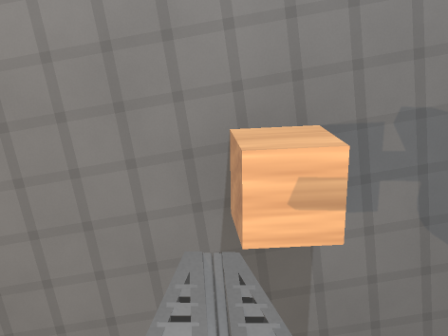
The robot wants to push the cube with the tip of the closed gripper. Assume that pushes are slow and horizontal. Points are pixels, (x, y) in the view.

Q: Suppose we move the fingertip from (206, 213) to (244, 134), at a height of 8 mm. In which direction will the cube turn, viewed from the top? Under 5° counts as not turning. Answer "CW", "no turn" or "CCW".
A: CW
